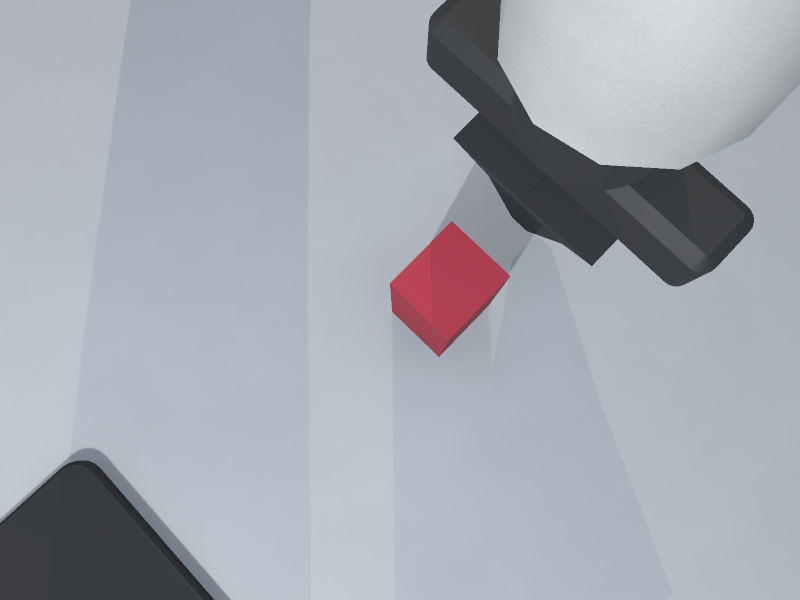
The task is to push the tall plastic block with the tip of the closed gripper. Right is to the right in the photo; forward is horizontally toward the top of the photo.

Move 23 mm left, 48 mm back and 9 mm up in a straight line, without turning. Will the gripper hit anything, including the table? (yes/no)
yes
